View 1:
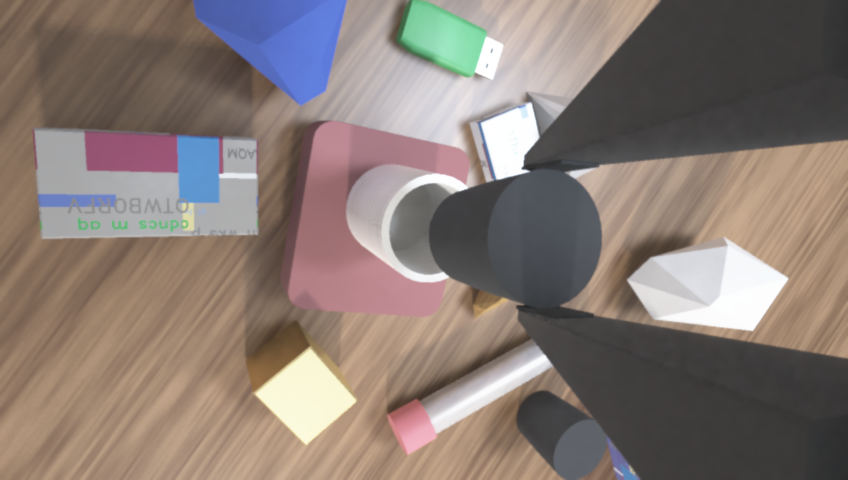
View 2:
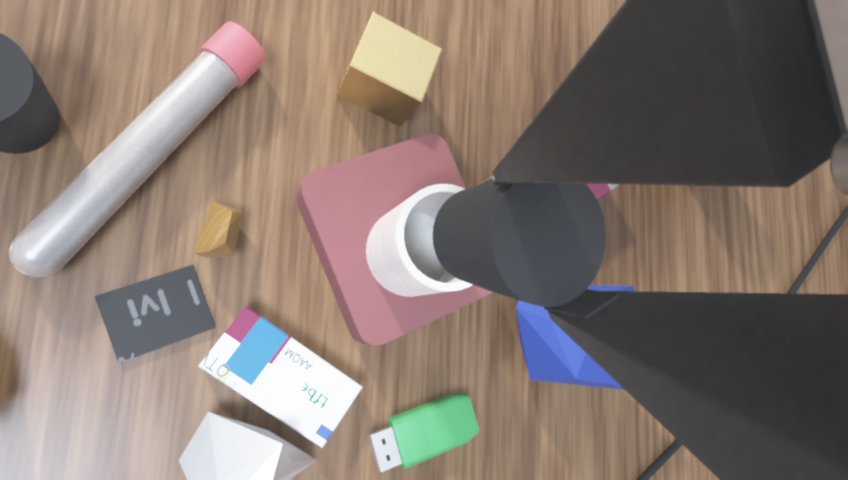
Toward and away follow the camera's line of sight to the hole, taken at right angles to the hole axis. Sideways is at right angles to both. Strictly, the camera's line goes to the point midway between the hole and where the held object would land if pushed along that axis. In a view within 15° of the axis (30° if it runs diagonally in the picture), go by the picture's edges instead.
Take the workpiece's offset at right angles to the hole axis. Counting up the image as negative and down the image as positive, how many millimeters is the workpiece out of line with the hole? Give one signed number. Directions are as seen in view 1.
-2.6 mm
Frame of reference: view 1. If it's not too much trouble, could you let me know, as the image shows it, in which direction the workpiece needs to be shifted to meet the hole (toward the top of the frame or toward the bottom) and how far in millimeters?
Toward the bottom of the frame, 2.6 mm
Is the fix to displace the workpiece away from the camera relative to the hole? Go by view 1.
No
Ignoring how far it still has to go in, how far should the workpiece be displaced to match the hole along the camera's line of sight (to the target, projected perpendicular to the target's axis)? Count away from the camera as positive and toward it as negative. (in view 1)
-0.9 mm
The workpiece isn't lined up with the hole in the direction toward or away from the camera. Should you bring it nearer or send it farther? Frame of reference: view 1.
Nearer
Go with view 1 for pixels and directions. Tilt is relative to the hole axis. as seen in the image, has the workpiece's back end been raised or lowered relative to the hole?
it's been raised.
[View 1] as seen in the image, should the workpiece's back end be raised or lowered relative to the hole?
it should be lowered.
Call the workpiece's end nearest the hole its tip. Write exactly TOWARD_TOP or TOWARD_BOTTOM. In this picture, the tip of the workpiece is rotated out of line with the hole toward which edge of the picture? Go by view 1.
TOWARD_BOTTOM
